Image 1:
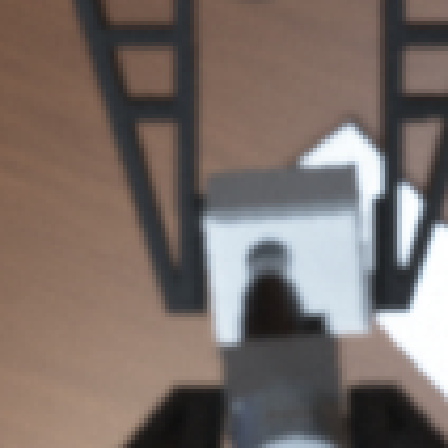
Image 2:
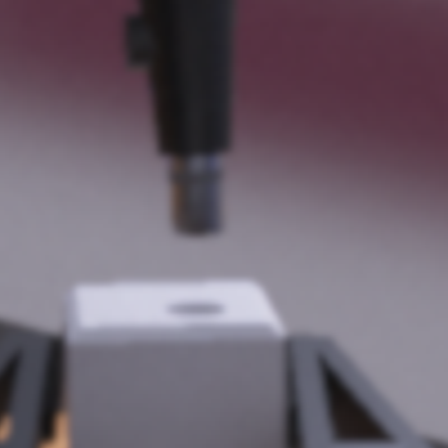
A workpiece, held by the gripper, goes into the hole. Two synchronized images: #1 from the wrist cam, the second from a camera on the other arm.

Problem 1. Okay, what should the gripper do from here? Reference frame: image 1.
Swing the workpiece's rear end 3° left, pivoting on its tip. Move the workpiece 2 mm farther from the camera. Then slide it straight in.
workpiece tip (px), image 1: (267, 274)
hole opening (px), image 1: (269, 260)
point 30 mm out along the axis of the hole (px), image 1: (271, 360)
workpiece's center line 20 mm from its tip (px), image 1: (276, 341)
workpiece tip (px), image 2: (199, 231)
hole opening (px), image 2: (196, 308)
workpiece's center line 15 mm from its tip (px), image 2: (191, 84)
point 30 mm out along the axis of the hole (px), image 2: (195, 17)
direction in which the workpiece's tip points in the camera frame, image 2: [0.05, 0.99, 0.16]
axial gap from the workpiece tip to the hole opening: 8 mm
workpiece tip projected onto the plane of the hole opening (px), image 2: (199, 313)
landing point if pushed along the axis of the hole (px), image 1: (266, 248)
